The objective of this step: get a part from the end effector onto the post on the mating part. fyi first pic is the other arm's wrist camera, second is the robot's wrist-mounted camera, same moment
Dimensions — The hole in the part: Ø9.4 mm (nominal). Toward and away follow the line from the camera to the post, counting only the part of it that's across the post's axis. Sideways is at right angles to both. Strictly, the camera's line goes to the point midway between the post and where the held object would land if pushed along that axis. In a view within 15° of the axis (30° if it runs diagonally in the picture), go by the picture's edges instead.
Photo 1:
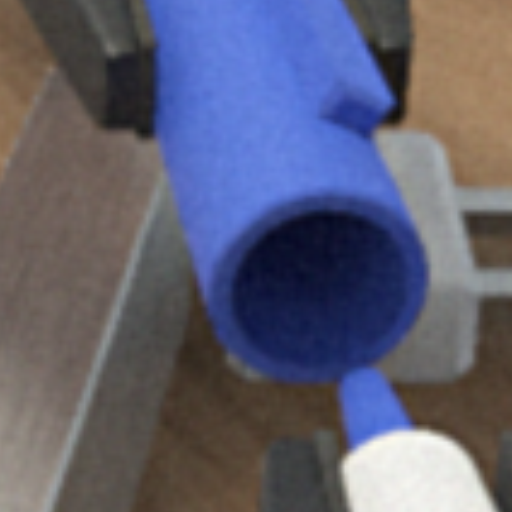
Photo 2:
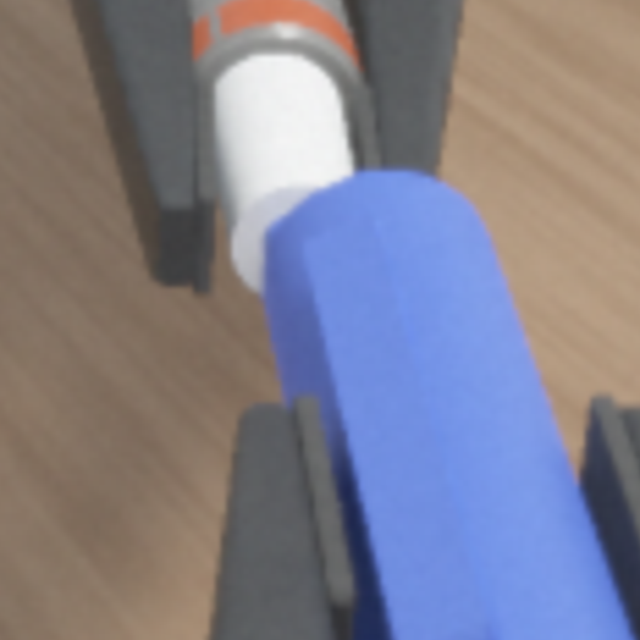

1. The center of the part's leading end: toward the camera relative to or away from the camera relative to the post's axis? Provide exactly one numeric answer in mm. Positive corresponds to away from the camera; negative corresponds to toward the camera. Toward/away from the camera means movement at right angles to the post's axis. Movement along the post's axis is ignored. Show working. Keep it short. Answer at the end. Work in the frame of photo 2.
Photo 2: leading end at (376, 271), post at (319, 342)
Photo 1: leading end at (319, 290), post at (362, 387)
Let g be the gap along the axis, d the offset away from photo 2's camera, and s the offset to the right in photo 2
s ≈ 3.6 mm
In photo 2 it looks -2.9 mm out along the axis: 0.51 g + 0.86 d - 0.02 s = -2.9
In photo 1 it looks 5.5 mm out along the axis: 0.54 g - 0.67 d + 0.51 s = 5.5
Solving: g = 1.6 mm, d = -4.2 mm
So: -4.2
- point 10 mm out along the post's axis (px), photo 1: (329, 298)
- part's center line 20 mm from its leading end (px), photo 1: (258, 131)
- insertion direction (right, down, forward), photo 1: [0.06, 0.55, -0.83]
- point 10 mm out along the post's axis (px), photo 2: (341, 446)
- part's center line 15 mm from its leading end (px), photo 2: (420, 430)
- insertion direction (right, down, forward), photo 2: [-0.03, -0.52, 0.85]
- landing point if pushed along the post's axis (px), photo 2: (372, 256)
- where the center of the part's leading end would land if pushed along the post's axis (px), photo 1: (324, 304)
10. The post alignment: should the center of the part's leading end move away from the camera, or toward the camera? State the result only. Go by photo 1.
away
